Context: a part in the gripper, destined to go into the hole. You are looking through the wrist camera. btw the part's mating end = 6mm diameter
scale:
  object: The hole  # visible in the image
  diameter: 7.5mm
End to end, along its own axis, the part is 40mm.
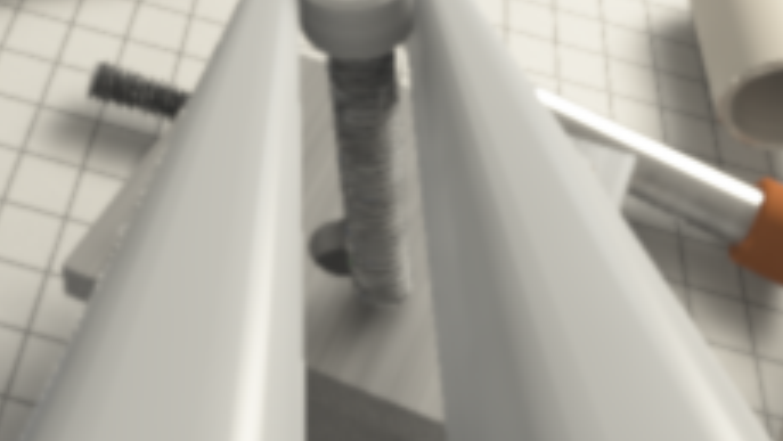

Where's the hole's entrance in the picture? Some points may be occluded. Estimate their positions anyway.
[345, 247]
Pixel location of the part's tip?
[382, 282]
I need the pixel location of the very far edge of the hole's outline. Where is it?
[347, 219]
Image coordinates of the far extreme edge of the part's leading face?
[383, 257]
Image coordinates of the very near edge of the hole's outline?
[343, 277]
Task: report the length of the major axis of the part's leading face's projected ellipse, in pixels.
61 px
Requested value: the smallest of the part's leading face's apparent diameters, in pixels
51 px
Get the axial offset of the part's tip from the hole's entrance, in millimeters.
1 mm
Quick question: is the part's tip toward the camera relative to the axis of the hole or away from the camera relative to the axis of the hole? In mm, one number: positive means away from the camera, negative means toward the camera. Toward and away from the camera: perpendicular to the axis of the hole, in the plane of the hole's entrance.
-4
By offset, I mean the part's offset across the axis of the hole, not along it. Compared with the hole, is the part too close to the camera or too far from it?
Too close
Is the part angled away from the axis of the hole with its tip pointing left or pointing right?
right
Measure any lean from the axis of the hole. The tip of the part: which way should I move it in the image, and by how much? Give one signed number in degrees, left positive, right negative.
6°
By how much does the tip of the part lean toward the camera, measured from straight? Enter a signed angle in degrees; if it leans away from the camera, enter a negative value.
-5°
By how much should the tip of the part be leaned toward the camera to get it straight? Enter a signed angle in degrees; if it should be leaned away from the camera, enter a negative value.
5°
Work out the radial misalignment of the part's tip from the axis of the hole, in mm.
6 mm
